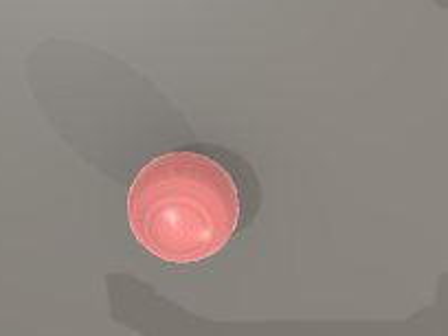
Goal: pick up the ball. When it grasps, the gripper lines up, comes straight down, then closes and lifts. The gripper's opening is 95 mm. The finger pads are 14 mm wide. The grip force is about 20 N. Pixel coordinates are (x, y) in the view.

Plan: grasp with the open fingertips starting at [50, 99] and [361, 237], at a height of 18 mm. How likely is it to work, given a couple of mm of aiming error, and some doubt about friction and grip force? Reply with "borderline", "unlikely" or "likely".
borderline
